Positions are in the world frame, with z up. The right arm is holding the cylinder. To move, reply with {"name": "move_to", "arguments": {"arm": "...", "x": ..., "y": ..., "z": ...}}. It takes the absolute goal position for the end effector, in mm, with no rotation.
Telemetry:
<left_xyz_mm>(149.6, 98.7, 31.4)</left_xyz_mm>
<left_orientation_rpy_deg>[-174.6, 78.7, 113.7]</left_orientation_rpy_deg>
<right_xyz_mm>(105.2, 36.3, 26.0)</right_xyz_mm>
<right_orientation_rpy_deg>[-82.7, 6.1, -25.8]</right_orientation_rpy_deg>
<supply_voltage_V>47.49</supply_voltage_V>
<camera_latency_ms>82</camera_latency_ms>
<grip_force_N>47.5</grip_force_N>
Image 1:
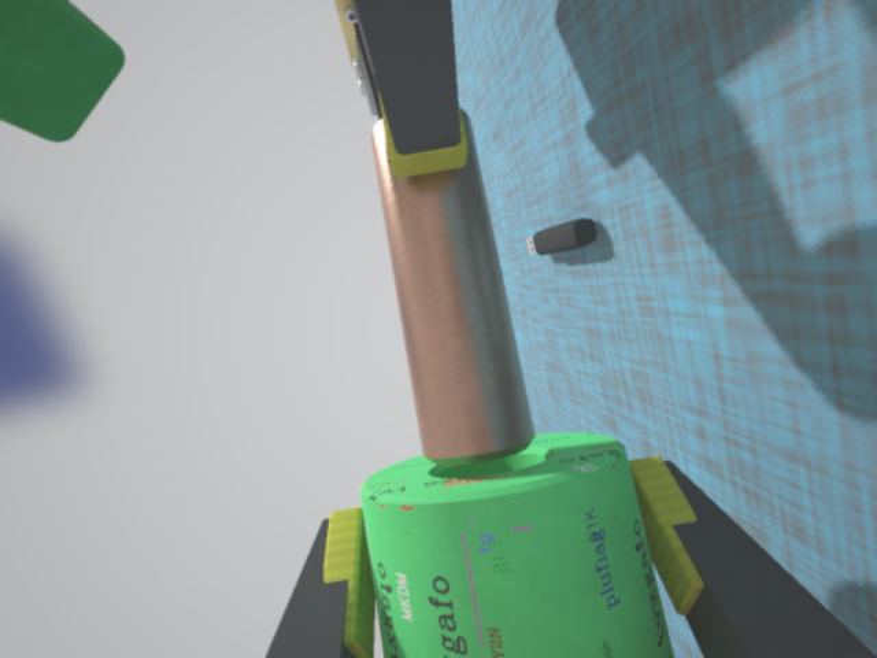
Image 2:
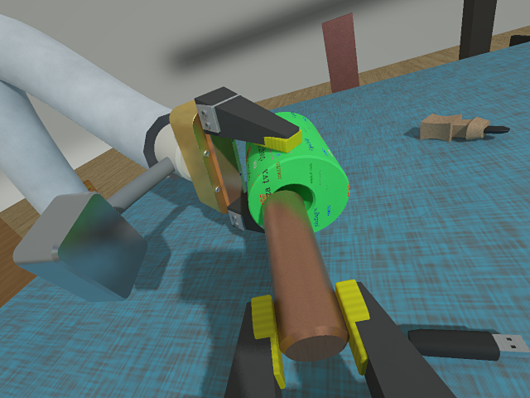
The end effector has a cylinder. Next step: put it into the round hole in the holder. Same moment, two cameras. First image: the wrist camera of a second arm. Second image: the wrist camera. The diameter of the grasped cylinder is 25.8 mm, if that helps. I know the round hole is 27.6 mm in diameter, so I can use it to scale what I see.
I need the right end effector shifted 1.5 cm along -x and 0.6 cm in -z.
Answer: {"name": "move_to", "arguments": {"arm": "right", "x": 90.2, "y": 36.3, "z": 20.0}}
